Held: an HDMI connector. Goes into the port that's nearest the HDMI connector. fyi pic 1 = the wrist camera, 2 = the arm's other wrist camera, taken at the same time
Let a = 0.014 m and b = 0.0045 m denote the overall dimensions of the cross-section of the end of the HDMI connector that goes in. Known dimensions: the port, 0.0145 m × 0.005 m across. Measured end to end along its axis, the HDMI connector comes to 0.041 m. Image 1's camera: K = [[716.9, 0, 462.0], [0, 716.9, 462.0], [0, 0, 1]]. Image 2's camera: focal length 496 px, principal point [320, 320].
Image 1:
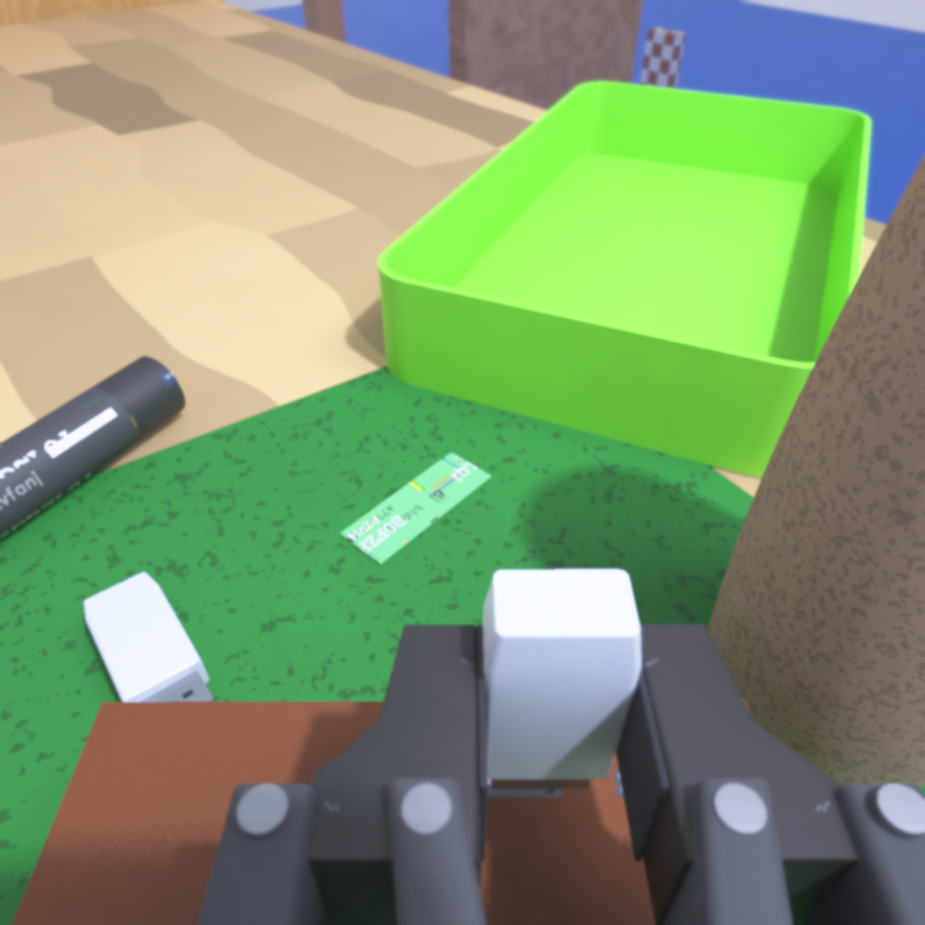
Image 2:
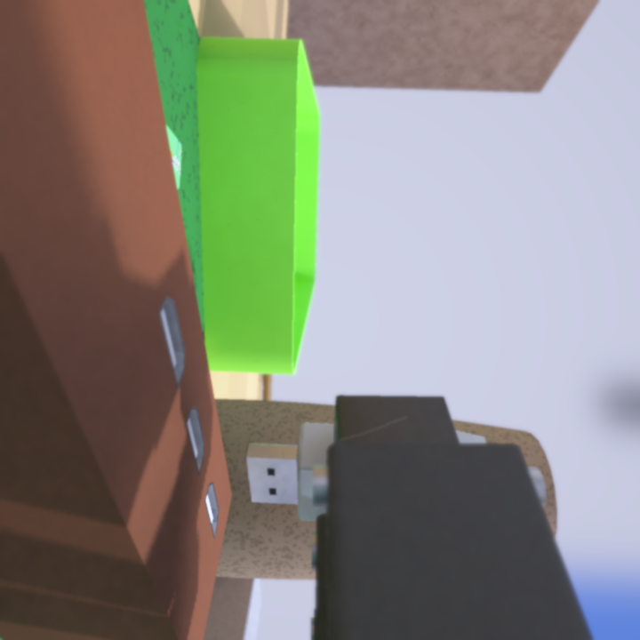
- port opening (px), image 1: [512, 777]
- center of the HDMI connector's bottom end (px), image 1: [538, 774]
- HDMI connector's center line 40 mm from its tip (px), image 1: [563, 609]
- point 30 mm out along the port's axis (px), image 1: [522, 676]
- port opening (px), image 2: [196, 437]
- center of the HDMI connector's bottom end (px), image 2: [249, 469]
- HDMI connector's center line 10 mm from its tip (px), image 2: [305, 472]
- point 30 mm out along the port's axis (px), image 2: [359, 445]
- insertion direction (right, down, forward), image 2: [-1.00, -0.04, 0.02]
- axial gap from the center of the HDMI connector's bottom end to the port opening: 10 mm
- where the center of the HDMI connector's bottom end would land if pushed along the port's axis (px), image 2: [193, 467]
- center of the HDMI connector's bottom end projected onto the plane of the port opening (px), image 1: [533, 804]

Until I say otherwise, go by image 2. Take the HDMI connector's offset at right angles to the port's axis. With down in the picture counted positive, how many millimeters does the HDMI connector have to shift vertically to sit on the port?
-5 mm

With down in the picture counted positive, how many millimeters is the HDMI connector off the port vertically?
5 mm

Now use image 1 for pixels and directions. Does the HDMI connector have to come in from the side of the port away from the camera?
No

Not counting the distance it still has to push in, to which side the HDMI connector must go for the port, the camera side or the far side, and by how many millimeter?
To the far side, 3 mm.
